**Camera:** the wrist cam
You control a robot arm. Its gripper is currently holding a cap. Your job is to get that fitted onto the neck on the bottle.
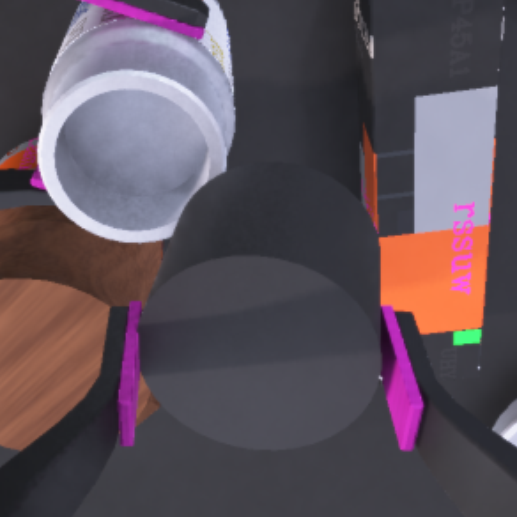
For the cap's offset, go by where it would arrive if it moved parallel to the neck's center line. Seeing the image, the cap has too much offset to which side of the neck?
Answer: The right
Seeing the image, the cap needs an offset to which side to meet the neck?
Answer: The left
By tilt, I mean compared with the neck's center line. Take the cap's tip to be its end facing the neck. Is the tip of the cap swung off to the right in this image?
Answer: Yes.
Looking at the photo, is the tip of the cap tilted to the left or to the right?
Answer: To the right.
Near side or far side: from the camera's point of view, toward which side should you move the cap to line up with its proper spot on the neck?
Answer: Near side
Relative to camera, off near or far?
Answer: Far
